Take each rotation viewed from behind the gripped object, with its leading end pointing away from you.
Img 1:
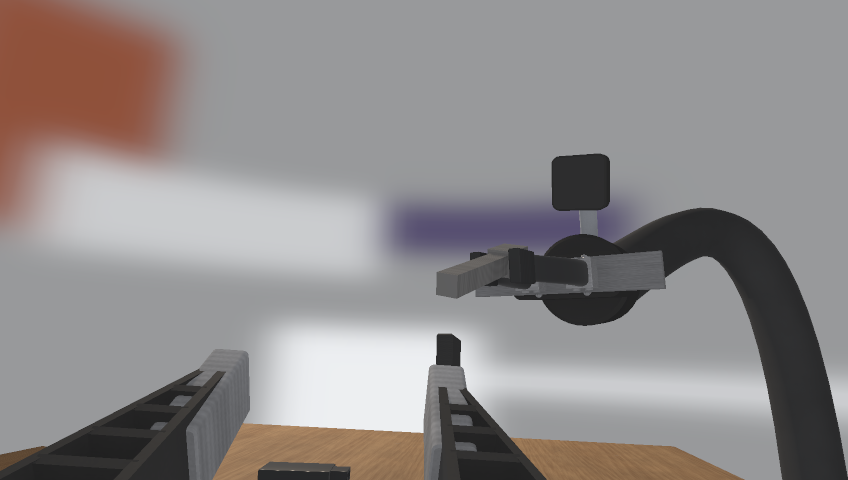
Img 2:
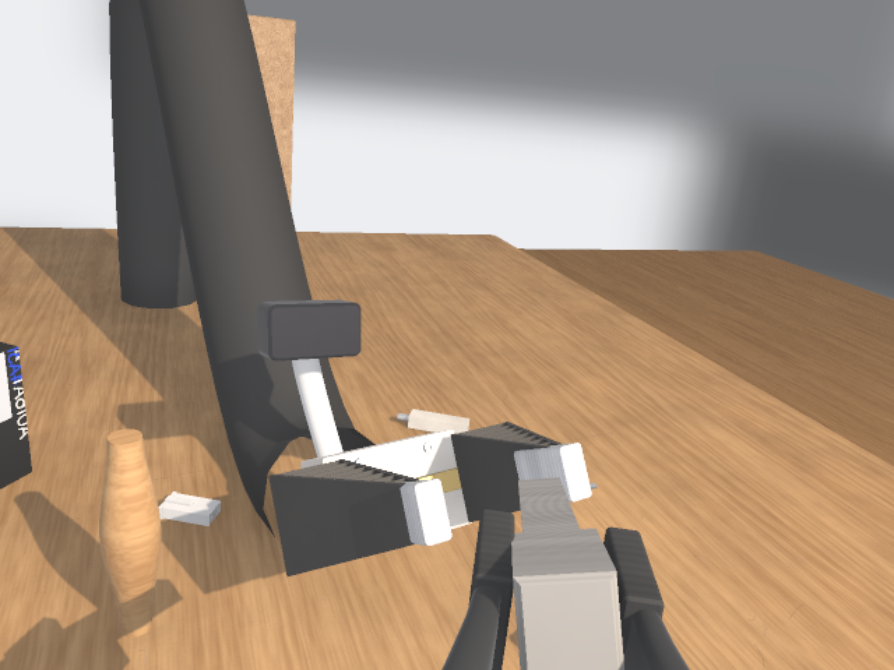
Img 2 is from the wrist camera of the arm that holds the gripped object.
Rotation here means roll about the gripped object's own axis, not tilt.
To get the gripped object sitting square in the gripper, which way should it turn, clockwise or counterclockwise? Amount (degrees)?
12 degrees clockwise
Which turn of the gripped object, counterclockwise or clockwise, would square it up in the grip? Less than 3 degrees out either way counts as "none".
clockwise
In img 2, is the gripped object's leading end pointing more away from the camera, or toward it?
away
